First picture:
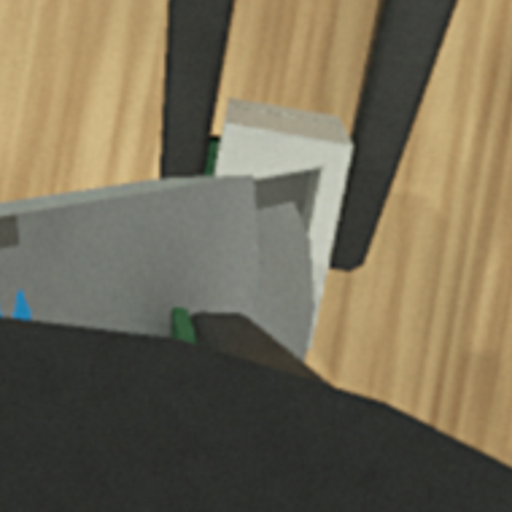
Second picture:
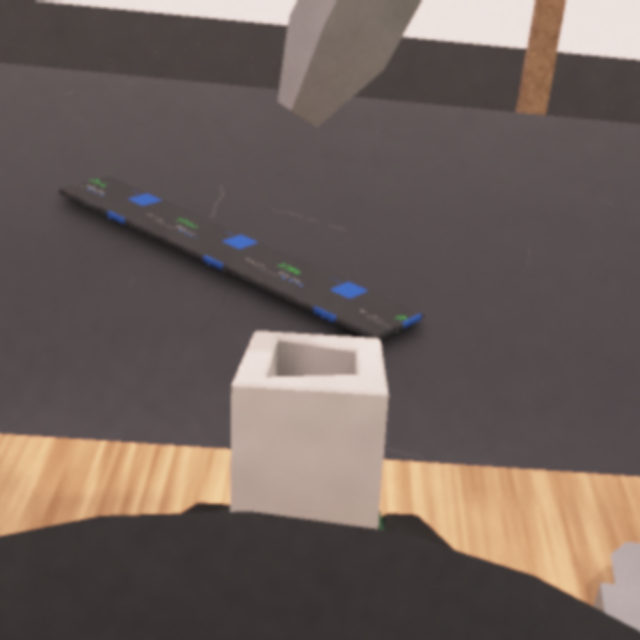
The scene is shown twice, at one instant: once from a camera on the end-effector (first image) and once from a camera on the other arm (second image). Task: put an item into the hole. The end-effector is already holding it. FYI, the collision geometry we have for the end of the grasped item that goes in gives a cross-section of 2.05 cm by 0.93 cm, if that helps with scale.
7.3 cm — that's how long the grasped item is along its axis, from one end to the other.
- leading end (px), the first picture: x=298, y=275
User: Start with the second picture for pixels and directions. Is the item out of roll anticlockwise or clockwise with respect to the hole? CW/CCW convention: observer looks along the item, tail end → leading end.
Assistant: anticlockwise
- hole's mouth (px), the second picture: x=314, y=358
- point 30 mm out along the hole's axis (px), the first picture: x=270, y=282
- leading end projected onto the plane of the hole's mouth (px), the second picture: x=289, y=359
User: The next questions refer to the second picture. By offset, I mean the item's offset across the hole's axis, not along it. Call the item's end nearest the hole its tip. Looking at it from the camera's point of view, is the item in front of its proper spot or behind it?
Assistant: front
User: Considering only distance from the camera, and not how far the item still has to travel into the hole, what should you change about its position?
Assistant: Move it farther from the camera
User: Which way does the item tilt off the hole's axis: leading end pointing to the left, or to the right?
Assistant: left
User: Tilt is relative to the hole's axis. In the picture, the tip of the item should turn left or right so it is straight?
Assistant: right
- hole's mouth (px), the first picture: x=268, y=238
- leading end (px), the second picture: x=298, y=115
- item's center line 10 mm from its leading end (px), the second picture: x=339, y=38
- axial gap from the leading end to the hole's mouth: 30.6 mm
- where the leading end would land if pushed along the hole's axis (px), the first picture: x=292, y=231
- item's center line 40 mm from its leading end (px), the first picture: x=135, y=324
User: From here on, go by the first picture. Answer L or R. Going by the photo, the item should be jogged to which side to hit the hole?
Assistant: L
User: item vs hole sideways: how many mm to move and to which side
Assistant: 3.6 mm, left
